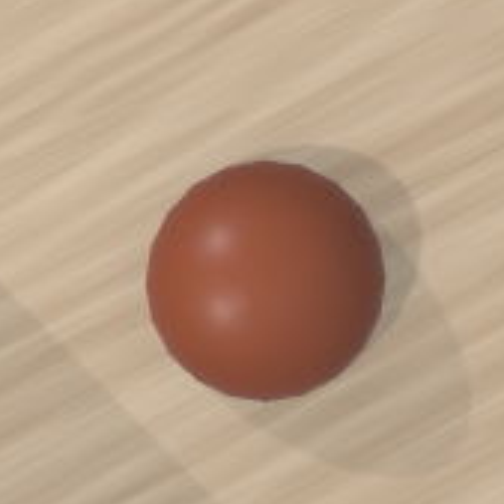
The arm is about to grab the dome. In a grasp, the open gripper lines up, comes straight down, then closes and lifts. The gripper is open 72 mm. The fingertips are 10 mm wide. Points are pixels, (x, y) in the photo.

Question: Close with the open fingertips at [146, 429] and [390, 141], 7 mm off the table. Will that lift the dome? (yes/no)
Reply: yes
